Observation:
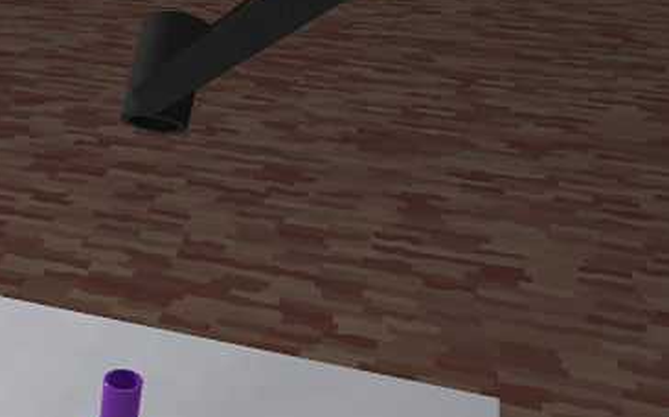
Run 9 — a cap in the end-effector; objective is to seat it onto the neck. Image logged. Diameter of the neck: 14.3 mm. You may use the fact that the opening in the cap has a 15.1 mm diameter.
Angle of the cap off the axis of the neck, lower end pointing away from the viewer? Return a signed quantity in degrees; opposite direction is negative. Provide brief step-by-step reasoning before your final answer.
If it were straight, the cap would be seen about 69° from end-on
It's seen about 103° from end-on
Its rear end leans 103 - 69 = 34° away from the viewer, so its lower end points toward the viewer
So: -34
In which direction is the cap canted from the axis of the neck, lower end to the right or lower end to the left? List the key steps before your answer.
Lower end at [153, 123]
20 mm back along its center line: [169, 54]
If it were straight, that would be at [161, 53]
The difference has a component of 8.6 px to the right
At about 3.55 px/mm, that's 8.6 / 3.55 = 2.4 mm
Its rear end leans asin(2.4 / 20) = 7° that way, so its lower end points to the left
So: Left
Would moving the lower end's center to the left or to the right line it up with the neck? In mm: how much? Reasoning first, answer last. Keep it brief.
Lower end at [153, 123], neck at [123, 379]
Gap along the axis ≈ 93.8 mm
Pushed straight on, it lands at [123, 380]
Its miss has a component of 0.3 px to the right
Scale that way ≈ 2.78 px/mm
Offset = 0.3 / 2.78 = 0.1 mm
So: 0.1 mm left
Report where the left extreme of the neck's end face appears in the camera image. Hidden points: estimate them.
[103, 377]
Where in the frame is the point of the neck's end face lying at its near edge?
[121, 391]
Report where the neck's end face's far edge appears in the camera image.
[124, 368]
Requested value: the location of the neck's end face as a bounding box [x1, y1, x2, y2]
[103, 368, 143, 391]
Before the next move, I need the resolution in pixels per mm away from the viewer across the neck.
1.6
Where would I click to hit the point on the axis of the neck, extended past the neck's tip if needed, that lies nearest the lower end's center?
[153, 123]
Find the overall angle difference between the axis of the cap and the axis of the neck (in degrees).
35
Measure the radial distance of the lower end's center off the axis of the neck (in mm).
0.3
